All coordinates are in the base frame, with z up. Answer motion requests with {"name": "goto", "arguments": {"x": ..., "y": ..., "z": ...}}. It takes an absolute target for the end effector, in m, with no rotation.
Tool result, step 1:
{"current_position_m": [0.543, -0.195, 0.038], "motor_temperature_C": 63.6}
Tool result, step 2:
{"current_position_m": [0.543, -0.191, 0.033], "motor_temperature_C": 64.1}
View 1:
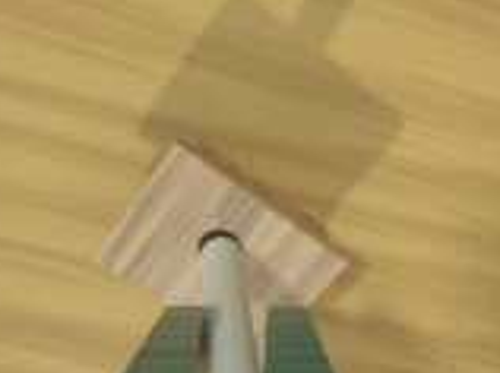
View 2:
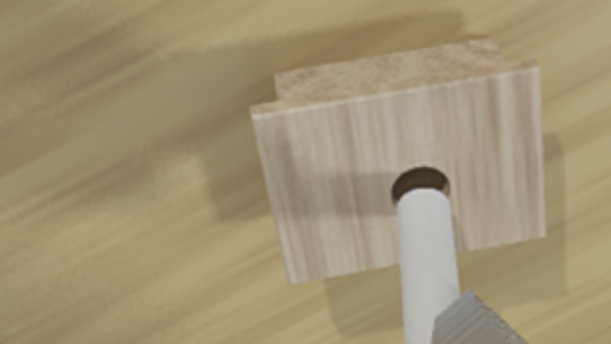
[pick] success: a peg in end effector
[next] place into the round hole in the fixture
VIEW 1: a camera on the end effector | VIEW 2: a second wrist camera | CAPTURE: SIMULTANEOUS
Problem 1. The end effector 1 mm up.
{"name": "goto", "arguments": {"x": 0.543, "y": -0.191, "z": 0.034}}
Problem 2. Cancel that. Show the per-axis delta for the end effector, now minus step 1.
[0.000, 0.004, -0.005]
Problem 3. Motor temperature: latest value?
64.1 C
